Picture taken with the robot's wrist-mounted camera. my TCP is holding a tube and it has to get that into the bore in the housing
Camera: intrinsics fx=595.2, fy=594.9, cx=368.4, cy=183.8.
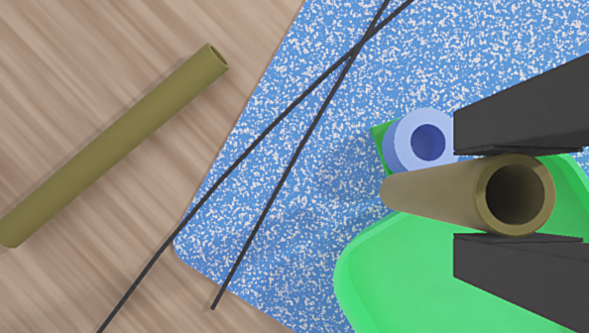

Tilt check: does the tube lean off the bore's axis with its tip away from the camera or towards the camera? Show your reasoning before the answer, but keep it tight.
If it were straight, the tube would be seen about 17° from end-on
It's seen about 9° from end-on
Its tail end leans 17 - 9 = 8° towards the camera, so its tip points away from the camera
So: Away
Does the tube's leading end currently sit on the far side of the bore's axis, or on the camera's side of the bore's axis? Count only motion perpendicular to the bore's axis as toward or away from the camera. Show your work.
Tip at (398, 192), bore at (428, 142)
Gap along the axis ≈ 4.0 mm
Pushed straight in, it lands at (395, 192)
Its miss has a component of 45.9 px towards the camera
Scale that way ≈ 2.33 px/mm
Offset = 45.9 / 2.33 = 19.7 mm
So: Camera's side
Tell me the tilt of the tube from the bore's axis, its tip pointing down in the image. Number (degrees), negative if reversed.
-1
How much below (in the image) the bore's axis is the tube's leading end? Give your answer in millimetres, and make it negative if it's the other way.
15.7
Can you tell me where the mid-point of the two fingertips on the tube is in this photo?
(494, 194)
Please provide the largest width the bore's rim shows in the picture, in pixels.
38 px
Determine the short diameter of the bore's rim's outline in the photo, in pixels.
35 px
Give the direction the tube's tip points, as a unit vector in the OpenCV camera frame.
[-0.10, 0.01, 0.99]
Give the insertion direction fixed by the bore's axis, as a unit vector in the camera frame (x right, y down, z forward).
[-0.24, 0.06, 0.97]
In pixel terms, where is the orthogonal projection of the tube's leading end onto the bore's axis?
(431, 141)
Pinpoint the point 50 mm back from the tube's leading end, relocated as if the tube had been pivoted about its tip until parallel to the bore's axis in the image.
(444, 183)
